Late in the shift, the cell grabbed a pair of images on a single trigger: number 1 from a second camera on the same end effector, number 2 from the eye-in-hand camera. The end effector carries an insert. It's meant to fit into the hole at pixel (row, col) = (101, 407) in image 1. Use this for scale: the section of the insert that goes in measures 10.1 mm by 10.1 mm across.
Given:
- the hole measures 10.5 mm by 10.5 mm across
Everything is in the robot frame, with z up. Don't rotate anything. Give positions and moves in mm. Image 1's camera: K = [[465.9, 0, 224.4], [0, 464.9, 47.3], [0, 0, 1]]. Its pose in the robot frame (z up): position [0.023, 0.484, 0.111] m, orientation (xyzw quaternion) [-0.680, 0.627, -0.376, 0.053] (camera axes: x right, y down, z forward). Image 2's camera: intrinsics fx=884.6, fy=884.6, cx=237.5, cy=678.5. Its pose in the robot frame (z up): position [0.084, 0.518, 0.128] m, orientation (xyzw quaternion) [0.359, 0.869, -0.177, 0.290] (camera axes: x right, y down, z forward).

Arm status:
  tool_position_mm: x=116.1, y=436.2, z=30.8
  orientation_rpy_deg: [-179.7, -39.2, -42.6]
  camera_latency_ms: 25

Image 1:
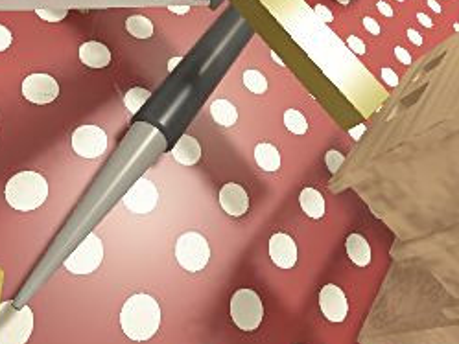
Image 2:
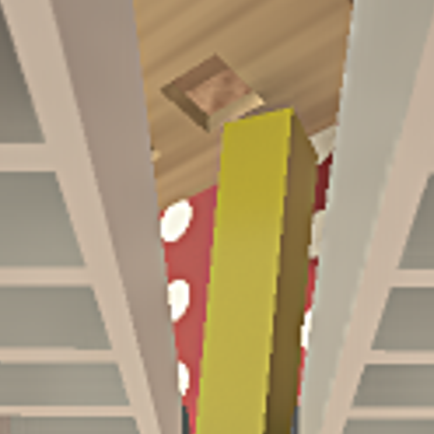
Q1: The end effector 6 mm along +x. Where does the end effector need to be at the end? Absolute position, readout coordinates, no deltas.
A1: x=122.1, y=436.2, z=30.8
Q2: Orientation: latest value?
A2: [-179.7, -39.2, -42.6]
